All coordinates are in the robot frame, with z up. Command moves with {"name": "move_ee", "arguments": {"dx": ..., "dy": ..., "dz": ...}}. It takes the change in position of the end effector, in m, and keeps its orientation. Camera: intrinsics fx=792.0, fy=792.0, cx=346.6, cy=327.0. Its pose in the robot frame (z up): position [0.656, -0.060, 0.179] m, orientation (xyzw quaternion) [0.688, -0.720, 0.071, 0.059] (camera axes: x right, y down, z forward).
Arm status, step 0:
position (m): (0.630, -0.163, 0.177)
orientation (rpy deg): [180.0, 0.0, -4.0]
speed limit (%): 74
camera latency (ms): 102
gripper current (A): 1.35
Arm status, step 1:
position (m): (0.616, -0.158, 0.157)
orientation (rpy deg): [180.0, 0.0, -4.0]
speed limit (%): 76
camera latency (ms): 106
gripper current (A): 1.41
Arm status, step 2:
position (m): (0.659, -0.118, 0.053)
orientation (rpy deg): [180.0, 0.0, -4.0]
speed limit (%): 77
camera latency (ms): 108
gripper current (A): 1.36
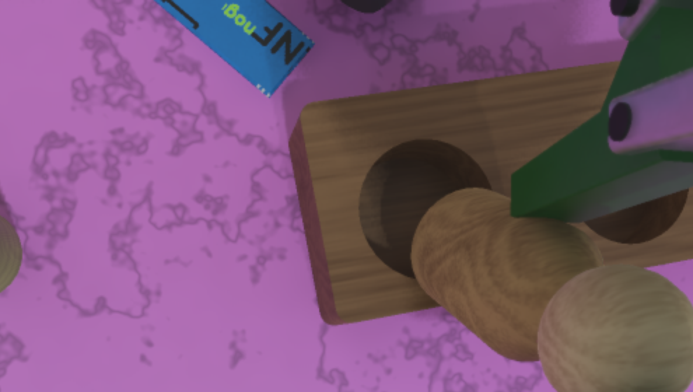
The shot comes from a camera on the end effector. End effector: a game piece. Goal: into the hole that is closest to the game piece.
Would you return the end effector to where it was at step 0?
{"name": "move_ee", "arguments": {"dx": -0.029, "dy": -0.045, "dz": 0.124}}
